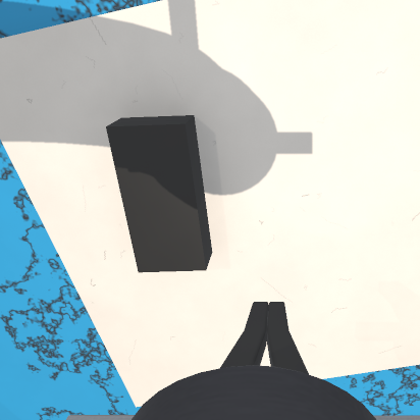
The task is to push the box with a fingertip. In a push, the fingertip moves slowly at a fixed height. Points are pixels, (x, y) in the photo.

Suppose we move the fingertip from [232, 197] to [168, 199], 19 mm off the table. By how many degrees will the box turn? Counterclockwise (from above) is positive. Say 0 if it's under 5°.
0

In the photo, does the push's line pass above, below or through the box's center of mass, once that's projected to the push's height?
Through it

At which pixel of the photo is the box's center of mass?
[165, 196]

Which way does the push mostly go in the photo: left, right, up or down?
left
